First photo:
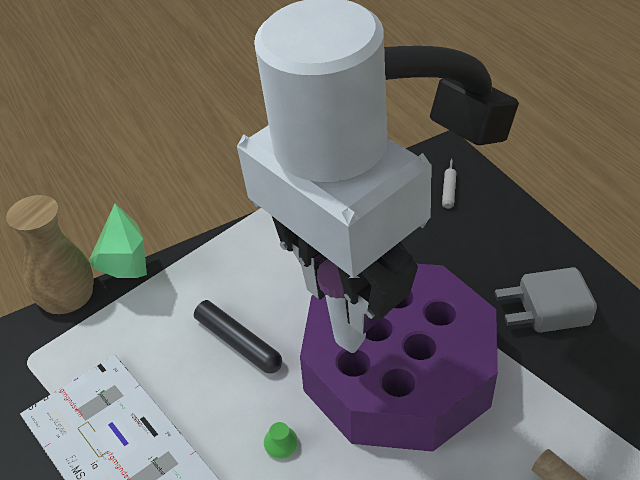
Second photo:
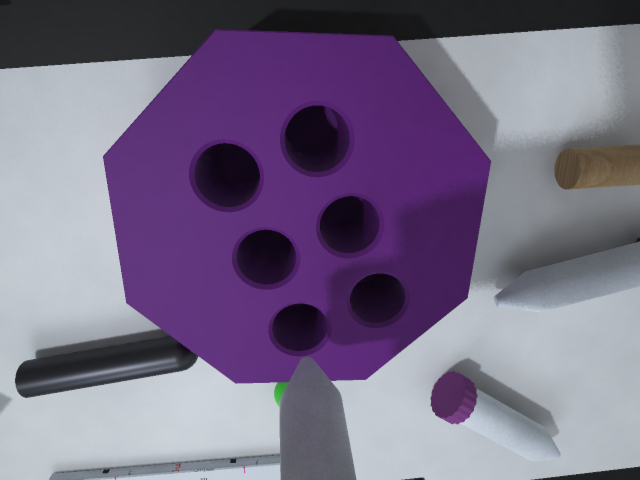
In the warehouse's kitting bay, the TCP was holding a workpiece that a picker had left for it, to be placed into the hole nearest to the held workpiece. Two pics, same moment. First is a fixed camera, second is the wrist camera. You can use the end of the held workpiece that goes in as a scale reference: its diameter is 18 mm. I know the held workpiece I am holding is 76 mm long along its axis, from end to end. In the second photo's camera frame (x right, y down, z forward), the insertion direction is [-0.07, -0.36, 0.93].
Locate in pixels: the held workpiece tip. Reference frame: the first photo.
(352, 349)
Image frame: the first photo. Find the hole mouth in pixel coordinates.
(353, 361)
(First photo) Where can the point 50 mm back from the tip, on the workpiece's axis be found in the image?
(343, 300)
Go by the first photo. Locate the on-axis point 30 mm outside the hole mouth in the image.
(353, 330)
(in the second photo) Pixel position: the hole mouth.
(300, 329)
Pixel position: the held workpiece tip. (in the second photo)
(306, 361)
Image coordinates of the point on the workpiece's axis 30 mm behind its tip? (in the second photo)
(315, 446)
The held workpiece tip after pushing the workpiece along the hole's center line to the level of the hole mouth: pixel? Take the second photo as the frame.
(304, 334)
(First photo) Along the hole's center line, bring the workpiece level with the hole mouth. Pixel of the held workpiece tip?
(353, 365)
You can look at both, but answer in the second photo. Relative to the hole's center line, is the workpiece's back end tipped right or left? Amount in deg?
Right, 1°
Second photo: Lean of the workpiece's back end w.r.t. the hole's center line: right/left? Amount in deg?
Right, 1°
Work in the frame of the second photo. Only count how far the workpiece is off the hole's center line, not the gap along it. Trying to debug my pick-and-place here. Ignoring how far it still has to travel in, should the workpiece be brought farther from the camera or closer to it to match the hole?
Closer
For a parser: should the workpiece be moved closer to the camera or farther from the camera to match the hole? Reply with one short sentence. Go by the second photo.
It should be moved closer to the camera.
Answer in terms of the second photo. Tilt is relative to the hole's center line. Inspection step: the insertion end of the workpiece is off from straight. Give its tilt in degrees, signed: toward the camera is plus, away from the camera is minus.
7°
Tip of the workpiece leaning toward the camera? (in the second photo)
Yes
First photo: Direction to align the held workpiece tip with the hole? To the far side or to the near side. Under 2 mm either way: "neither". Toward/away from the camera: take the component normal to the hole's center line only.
Far side
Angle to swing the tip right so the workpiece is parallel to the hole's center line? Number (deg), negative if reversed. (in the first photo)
-5
